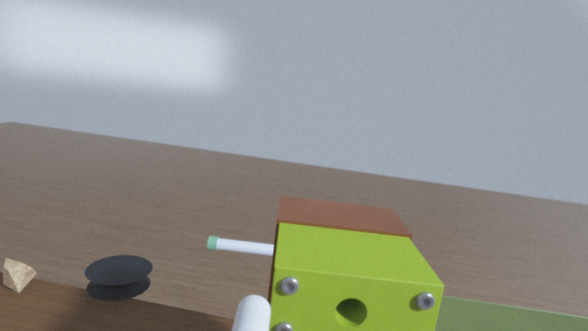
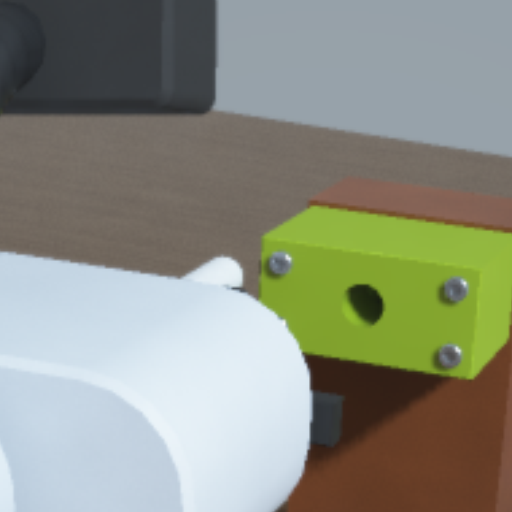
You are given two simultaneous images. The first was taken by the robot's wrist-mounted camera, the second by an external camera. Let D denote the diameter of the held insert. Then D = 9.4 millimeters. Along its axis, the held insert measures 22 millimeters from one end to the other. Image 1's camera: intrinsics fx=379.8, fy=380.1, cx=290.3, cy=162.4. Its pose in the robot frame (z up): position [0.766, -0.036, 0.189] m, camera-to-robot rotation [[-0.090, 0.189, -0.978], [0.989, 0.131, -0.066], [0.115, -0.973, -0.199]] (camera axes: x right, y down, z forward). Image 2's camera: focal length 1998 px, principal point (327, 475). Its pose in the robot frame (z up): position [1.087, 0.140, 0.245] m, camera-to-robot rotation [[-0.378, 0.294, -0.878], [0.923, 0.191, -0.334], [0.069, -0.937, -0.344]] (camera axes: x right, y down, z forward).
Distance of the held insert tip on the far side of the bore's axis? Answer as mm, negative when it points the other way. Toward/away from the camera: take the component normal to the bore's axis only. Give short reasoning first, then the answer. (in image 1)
Image 1: leading end at (254, 310), bore at (351, 312)
Image 2: leading end at (223, 276), bore at (362, 305)
Let g be the gap along the axis, d the offset away from image 1's camera, and s the offset to the right in image 1
s ≈ -29.5 mm
In image 1 it looks -6.1 mm out along the axis: 0.56 g + 0.82 d + 0.16 s = -6.1
In image 2 it looks -25.8 mm across the axis (down is positive): 0.81 d + 0.59 s = -25.8
Solving: g = 12.7 mm, d = -10.4 mm
Answer: -10.4
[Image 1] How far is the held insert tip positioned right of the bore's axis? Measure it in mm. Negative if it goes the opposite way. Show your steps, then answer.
Leading end at (254, 310), bore at (351, 312)
Gap along the axis ≈ 13.1 mm
Pushed straight in, it lands at (258, 286)
Its miss has a component of 91.3 px left
Scale that way ≈ 3.1 px/mm
Offset = 91.3 / 3.1 = 29.5 mm
Answer: -29.5
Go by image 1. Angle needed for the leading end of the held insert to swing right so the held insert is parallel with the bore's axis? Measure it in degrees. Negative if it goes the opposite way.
0
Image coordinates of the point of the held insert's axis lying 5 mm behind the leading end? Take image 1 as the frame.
(252, 320)
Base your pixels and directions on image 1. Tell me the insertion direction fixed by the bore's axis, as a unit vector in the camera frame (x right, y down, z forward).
[0.01, -0.20, 0.98]
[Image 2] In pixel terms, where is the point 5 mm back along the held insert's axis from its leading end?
(216, 281)
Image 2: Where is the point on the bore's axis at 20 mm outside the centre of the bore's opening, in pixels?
(337, 325)
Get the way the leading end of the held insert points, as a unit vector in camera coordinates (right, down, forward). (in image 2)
[0.31, -0.31, 0.90]
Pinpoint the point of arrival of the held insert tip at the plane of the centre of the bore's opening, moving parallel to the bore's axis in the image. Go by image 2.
(242, 264)
